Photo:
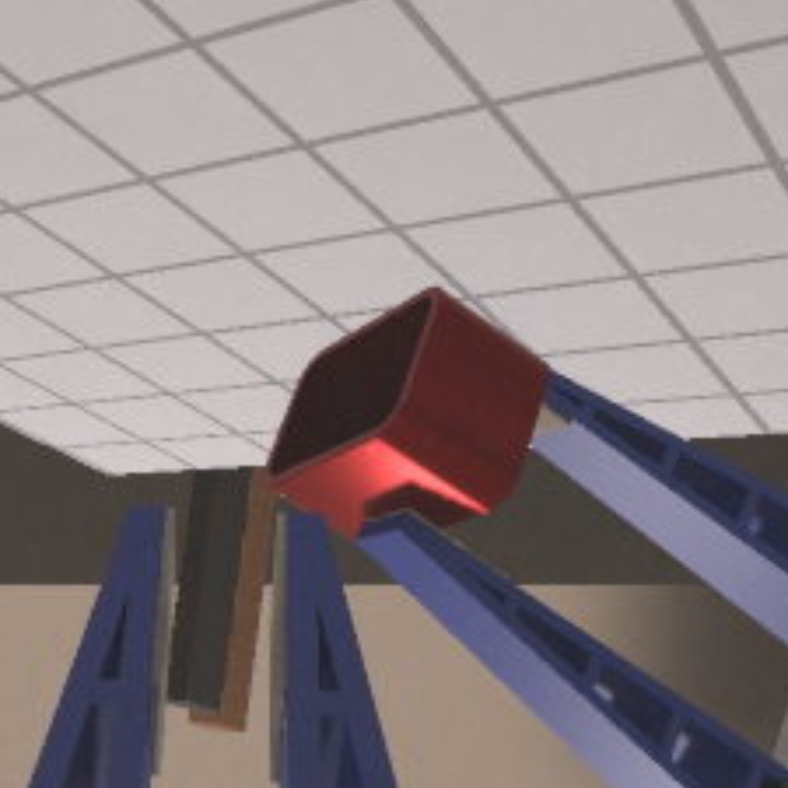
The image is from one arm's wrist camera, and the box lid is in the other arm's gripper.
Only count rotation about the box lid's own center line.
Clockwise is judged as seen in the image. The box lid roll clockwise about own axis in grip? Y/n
No
